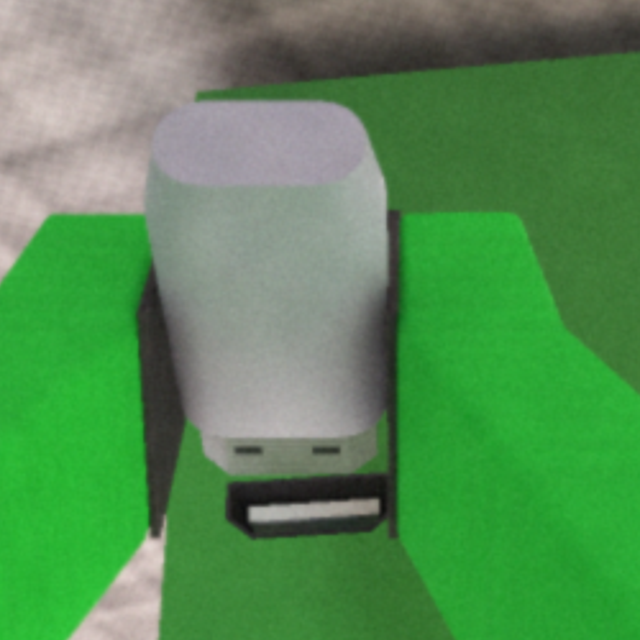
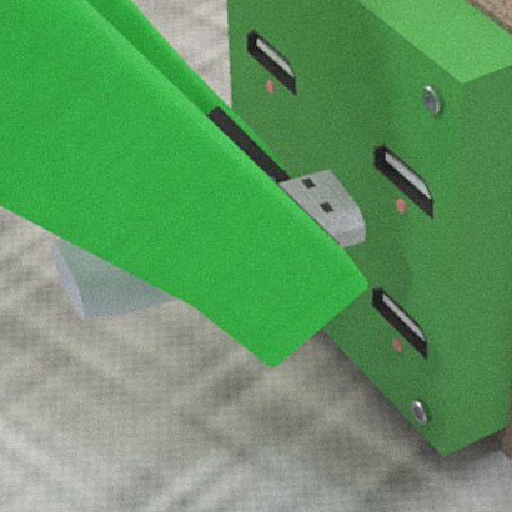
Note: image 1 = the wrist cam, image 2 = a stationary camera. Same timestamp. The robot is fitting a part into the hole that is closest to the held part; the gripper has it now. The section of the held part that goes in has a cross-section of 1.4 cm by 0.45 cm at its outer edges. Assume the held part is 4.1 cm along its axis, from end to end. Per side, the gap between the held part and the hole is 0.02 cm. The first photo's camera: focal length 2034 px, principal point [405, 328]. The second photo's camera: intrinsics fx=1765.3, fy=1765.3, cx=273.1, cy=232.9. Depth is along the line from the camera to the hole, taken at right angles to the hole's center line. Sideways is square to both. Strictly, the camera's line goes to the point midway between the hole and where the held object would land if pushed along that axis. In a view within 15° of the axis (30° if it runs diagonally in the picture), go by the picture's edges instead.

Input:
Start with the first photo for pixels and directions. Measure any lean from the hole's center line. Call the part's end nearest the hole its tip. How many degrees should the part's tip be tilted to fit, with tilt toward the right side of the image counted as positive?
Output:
7°
